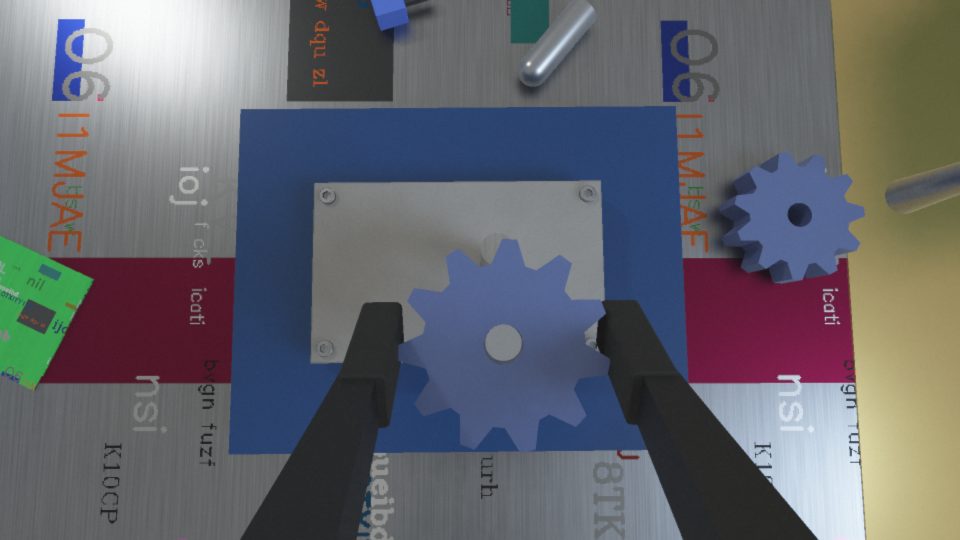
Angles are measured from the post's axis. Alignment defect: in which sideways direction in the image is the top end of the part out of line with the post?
Left
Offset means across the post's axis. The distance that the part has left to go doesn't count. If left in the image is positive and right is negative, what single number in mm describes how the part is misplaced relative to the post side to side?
-1.5 mm
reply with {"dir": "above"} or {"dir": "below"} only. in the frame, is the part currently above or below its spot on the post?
{"dir": "below"}
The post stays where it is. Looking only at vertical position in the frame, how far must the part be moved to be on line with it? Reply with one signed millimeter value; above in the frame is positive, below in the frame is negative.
+28.2 mm
